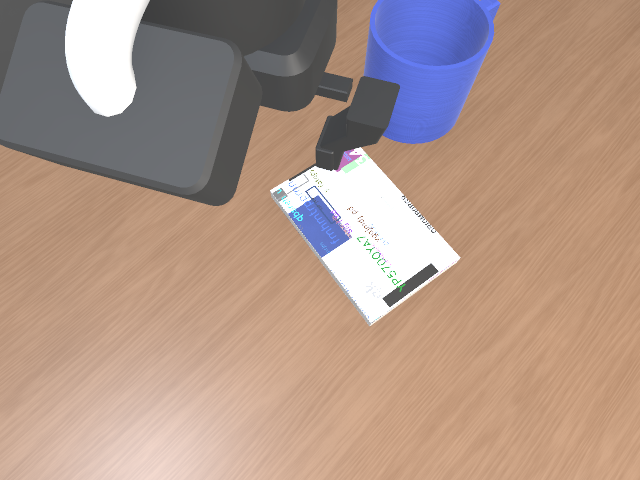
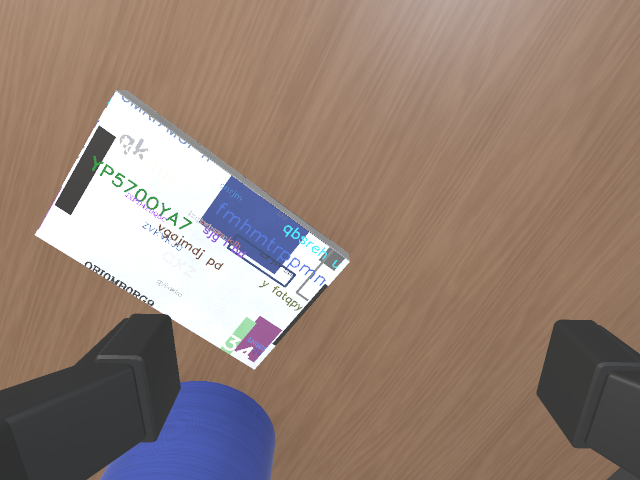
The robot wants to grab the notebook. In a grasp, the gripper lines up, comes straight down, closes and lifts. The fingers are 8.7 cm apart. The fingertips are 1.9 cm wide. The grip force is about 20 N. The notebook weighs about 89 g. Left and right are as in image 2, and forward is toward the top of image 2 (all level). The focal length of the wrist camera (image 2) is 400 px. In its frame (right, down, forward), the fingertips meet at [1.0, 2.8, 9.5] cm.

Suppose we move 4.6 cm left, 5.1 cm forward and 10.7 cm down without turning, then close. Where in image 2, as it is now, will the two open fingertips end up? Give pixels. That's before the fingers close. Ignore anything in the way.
[139, 106] and [336, 109]

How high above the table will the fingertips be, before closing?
0.2 cm

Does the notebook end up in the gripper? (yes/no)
no
